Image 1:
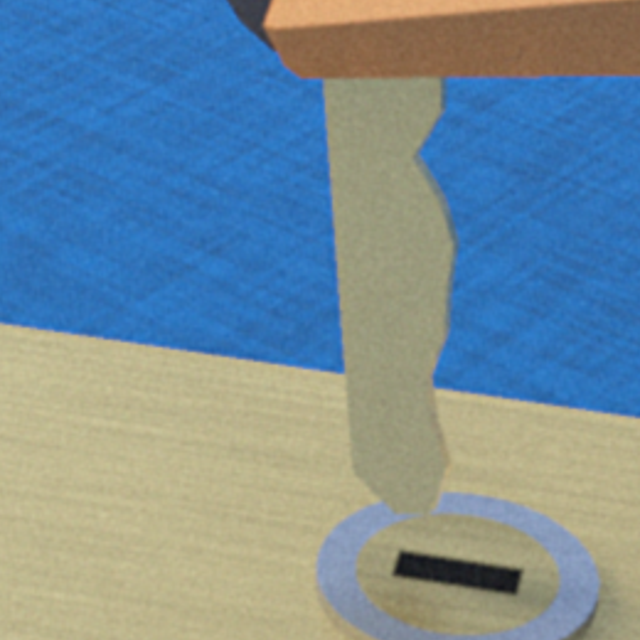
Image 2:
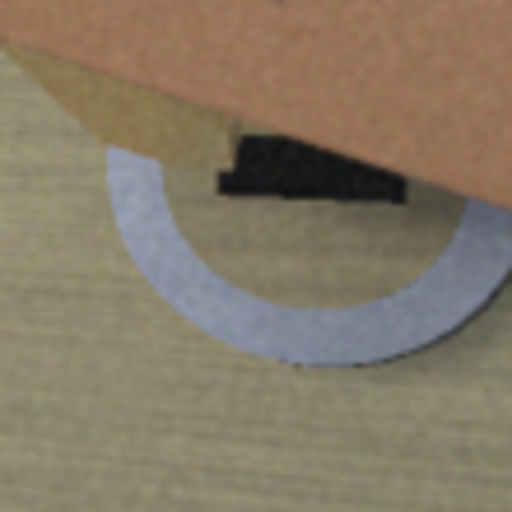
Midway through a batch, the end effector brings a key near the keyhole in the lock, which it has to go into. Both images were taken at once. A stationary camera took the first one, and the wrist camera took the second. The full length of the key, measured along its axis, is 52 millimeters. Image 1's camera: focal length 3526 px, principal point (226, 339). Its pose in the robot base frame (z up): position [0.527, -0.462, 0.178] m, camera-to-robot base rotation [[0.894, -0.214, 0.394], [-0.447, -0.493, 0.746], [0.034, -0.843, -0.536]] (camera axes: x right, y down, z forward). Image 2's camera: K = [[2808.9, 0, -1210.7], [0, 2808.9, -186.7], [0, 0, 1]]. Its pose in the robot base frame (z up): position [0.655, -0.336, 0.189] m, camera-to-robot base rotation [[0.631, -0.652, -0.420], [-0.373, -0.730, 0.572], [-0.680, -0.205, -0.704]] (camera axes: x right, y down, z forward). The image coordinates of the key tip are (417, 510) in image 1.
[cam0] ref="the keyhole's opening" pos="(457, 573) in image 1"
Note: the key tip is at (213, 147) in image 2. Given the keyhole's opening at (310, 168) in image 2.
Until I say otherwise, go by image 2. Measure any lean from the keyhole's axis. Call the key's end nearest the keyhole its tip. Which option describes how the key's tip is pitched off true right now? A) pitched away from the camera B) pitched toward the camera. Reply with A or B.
B

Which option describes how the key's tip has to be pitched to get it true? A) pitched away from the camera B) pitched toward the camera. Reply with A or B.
A

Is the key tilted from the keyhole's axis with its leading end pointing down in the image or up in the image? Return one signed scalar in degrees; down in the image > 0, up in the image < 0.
+16

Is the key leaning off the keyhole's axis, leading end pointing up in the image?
no

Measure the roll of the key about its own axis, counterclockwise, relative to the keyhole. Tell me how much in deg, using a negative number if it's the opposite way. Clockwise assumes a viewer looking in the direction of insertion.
0

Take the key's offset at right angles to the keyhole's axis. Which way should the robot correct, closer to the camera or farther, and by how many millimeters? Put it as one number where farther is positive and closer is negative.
-3.1 mm

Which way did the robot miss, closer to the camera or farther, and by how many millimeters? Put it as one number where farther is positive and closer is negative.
+3.1 mm
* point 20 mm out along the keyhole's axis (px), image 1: (478, 325)
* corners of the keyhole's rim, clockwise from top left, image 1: (399, 550), (523, 569), (516, 596), (391, 576)
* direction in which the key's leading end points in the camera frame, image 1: [0.08, 0.99, 0.15]
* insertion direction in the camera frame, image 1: [-0.03, 0.84, 0.54]
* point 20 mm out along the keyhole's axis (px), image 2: (176, 116)
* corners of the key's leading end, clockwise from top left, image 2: (194, 126), (242, 124), (233, 170), (185, 170)
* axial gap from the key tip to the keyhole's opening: 4.4 mm
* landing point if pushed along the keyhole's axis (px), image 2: (242, 158)
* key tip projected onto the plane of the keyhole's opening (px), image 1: (412, 563)
